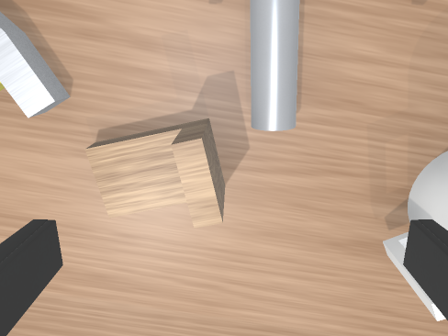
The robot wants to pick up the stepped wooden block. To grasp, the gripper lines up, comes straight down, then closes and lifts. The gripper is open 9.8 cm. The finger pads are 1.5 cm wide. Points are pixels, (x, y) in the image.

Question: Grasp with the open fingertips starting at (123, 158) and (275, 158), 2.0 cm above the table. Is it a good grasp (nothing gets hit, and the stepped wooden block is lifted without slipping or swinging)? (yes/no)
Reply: yes
